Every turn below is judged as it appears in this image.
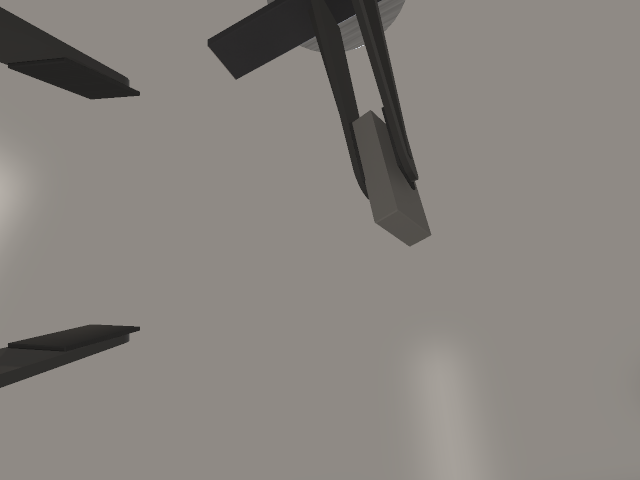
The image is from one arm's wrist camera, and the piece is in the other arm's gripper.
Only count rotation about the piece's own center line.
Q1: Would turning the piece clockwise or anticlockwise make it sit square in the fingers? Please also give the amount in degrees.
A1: clockwise, 13°
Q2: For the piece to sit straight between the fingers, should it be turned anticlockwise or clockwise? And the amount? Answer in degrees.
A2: clockwise, 13°
